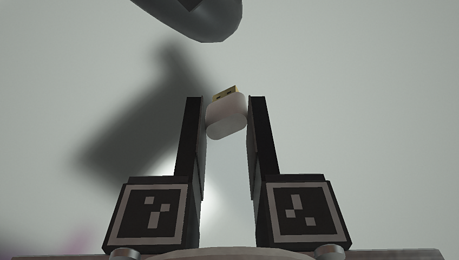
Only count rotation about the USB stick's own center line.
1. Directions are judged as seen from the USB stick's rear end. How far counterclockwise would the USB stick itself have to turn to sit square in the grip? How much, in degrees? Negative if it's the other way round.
-27

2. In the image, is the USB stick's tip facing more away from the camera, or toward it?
Away

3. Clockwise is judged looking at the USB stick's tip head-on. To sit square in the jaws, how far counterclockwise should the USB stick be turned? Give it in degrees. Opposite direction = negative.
+27

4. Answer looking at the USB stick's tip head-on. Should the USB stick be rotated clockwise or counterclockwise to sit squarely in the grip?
Counterclockwise

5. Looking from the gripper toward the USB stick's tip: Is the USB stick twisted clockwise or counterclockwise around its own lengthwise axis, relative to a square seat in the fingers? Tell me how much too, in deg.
27 degrees counterclockwise
